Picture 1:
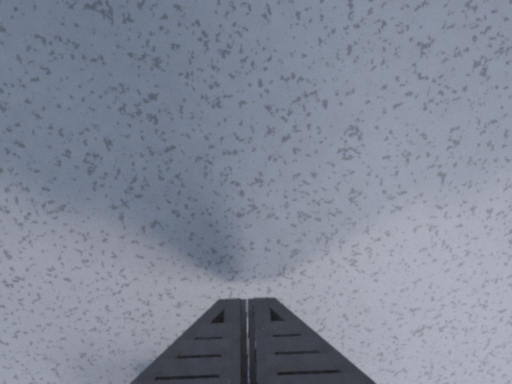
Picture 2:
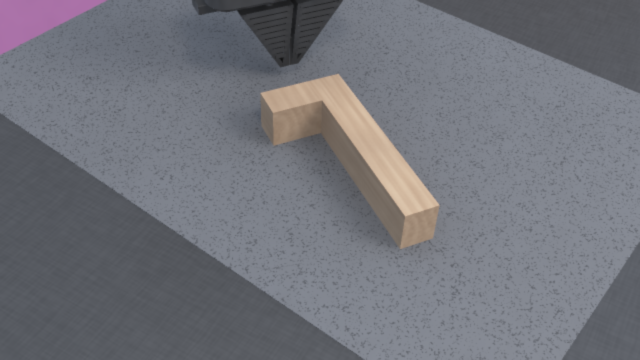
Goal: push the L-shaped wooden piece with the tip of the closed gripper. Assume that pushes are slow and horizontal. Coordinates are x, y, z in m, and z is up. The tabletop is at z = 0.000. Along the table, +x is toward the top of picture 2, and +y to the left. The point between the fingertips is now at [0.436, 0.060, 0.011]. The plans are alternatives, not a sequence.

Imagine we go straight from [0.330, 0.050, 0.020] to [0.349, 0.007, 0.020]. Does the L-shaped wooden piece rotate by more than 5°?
Yes.

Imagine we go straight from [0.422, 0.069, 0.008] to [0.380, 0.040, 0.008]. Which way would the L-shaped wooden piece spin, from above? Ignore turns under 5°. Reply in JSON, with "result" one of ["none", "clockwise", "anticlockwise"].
{"result": "none"}

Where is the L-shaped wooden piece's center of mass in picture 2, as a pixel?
[350, 145]

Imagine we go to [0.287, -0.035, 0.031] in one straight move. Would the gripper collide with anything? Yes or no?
Yes

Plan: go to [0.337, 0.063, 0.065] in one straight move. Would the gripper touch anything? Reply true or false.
false

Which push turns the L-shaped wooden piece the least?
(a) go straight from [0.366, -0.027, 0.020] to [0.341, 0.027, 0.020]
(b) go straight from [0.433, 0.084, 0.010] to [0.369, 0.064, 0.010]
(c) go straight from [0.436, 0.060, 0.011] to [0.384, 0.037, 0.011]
(c)

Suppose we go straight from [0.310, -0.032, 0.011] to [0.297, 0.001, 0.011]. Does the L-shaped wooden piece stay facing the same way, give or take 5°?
No.

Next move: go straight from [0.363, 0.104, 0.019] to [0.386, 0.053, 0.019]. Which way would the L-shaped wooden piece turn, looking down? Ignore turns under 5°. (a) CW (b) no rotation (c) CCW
a

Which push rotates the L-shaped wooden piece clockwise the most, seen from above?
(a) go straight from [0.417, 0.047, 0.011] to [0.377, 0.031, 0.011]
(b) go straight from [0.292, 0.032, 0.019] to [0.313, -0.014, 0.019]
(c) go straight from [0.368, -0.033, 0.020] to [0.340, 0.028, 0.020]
(c)

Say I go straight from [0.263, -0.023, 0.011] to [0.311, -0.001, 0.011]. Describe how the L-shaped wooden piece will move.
It slides along with almost no turn.

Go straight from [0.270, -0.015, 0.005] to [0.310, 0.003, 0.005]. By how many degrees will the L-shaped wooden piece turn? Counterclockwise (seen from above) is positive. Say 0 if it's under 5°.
0

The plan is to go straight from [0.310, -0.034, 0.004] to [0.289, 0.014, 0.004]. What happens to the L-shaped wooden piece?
It slides, and turns clockwise by about 35° (seen from above).

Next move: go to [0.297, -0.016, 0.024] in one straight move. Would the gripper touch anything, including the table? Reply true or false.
true

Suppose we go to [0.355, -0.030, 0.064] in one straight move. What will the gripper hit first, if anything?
Nothing
